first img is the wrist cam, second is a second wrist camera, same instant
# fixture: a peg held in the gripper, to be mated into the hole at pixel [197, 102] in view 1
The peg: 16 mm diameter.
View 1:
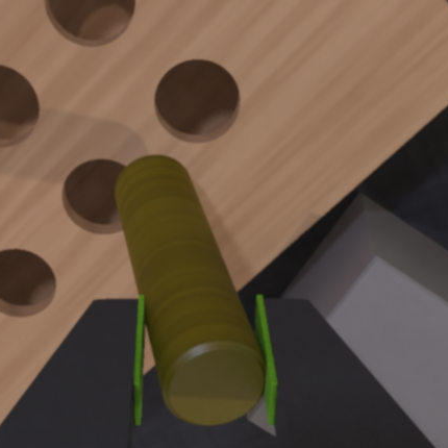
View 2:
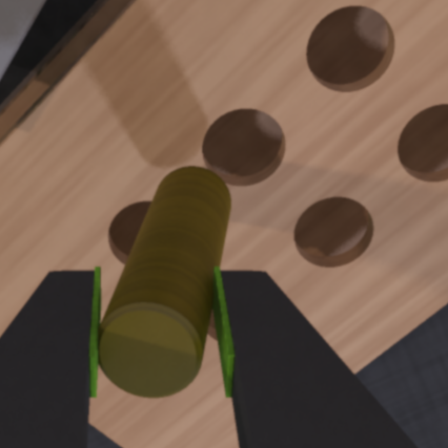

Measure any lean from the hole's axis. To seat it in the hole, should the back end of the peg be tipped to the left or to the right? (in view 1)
left

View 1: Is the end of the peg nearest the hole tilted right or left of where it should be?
left

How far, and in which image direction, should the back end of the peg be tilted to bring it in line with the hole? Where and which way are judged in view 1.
9° to the left

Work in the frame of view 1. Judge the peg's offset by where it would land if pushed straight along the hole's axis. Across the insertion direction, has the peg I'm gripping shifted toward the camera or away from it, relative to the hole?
It has shifted away from the camera.

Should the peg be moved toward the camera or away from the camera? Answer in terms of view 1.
toward the camera

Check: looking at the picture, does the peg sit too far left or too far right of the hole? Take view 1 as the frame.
Too far left

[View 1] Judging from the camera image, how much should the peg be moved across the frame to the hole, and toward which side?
9.3 mm toward the right

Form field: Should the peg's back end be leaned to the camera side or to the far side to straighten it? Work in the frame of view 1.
The back end should be leaned 5° to the camera side.

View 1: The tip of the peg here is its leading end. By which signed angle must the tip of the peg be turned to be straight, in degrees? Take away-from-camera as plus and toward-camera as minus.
+5°
